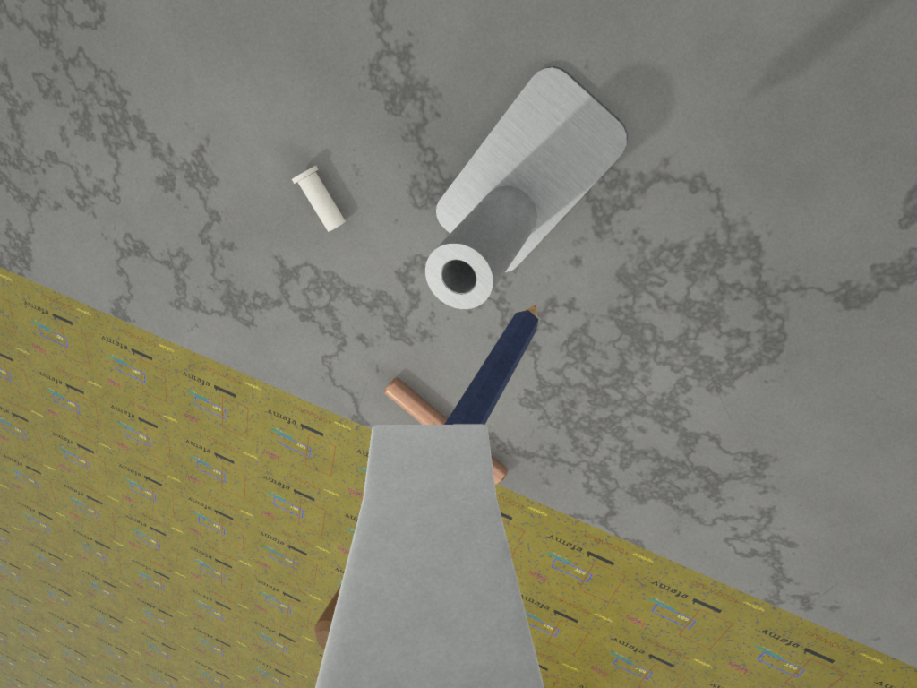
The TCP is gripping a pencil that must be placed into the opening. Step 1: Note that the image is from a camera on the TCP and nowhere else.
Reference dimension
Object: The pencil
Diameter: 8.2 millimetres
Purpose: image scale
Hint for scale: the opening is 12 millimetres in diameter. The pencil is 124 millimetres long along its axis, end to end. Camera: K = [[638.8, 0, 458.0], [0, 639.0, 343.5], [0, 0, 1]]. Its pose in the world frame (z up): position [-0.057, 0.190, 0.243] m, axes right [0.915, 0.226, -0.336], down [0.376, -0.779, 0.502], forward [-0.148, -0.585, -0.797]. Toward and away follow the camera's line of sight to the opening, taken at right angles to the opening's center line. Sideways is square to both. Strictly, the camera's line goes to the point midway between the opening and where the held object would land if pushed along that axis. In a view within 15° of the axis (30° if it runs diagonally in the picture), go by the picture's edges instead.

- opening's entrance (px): x=458, y=277
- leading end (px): x=535, y=306
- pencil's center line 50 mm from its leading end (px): x=484, y=391
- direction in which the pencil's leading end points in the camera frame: [0.35, -0.47, 0.82]
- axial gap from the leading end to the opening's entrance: 8 mm
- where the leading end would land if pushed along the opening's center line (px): x=540, y=295
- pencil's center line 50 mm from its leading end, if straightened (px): x=486, y=398
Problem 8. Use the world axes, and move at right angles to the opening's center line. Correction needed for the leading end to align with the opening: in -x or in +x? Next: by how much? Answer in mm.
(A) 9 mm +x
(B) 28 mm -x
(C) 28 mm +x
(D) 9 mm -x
B
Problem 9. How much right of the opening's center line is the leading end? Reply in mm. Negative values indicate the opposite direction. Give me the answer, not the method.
26
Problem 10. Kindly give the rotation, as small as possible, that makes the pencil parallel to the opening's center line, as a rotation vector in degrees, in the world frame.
[2, 1, 0]
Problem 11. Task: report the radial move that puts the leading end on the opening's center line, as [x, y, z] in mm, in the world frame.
[-27.6, -4.9, 0.0]
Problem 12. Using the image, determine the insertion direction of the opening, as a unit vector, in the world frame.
[0.00, 0.00, -1.00]
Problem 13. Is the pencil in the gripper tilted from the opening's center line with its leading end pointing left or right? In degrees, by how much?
right, 2°
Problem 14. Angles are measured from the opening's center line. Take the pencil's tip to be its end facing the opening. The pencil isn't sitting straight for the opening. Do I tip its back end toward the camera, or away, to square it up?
Away
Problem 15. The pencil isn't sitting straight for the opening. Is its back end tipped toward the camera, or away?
Toward
